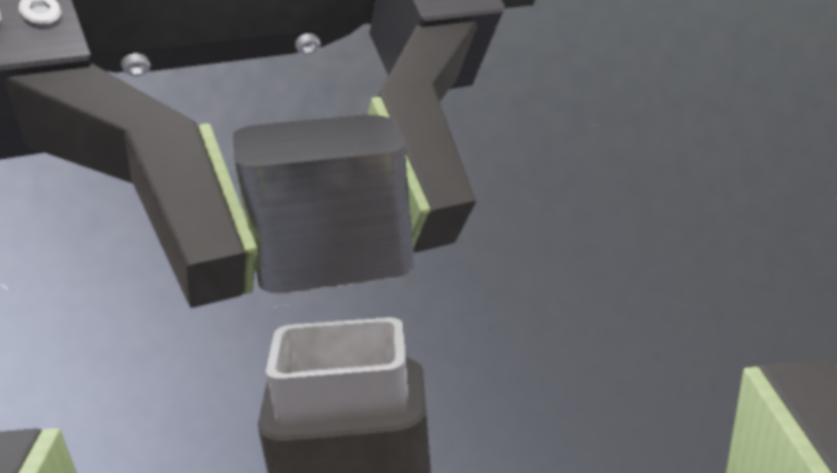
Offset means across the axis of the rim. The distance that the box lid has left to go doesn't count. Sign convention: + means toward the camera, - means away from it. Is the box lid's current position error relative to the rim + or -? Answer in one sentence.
The error is -.
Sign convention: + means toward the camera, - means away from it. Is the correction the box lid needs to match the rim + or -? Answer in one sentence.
The correction is +.
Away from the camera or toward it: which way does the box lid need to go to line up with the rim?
toward
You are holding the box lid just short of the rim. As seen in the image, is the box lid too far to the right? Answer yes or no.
Yes
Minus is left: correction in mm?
-1.4 mm
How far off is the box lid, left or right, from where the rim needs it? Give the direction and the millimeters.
1.4 mm right
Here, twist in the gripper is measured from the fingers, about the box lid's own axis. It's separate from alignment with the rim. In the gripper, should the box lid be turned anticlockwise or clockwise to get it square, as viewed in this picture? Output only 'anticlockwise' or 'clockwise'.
anticlockwise
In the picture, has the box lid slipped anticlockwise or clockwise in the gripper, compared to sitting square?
clockwise
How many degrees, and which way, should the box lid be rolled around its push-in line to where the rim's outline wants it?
9° clockwise.
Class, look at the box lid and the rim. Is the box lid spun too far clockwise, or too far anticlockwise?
anticlockwise
